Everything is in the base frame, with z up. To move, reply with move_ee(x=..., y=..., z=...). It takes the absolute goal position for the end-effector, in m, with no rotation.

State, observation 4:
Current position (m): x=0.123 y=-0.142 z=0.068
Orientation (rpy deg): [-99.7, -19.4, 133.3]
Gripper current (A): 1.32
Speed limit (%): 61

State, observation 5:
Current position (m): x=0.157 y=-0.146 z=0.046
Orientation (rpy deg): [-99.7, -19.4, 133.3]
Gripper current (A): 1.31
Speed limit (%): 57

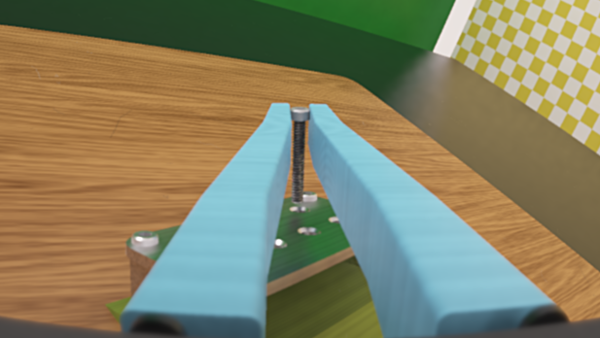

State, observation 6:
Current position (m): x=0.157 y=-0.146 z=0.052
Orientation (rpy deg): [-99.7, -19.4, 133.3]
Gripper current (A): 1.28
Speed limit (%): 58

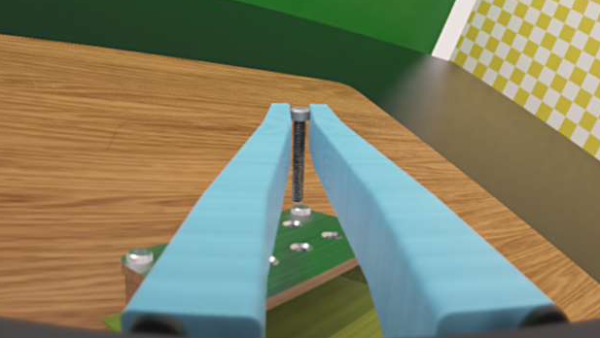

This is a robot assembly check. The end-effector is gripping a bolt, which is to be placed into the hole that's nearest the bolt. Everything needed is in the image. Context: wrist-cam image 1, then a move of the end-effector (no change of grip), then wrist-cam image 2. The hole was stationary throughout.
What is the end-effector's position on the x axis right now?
0.157 m
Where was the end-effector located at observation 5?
x=0.157 y=-0.146 z=0.046
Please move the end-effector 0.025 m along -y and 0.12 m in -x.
move_ee(x=0.037, y=-0.171, z=0.052)
